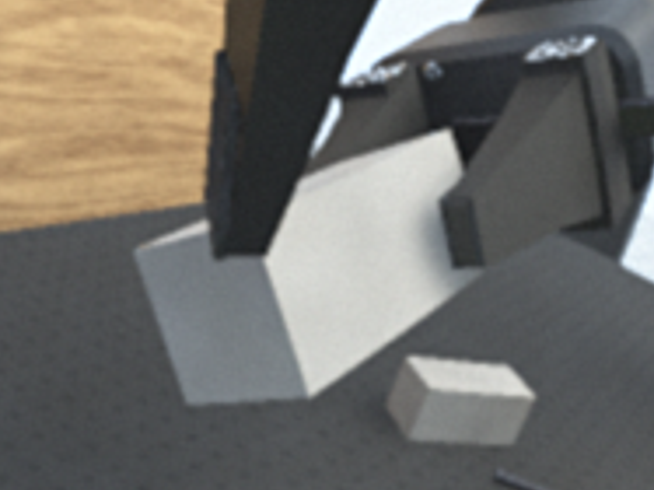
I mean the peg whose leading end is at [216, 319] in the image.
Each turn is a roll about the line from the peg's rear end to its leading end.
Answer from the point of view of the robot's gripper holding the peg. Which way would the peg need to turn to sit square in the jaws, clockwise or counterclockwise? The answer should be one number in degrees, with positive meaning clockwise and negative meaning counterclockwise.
-10
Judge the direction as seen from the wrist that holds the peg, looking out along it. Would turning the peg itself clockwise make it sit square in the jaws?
No
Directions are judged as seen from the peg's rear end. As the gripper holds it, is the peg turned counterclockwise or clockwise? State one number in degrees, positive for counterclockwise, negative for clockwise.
-10
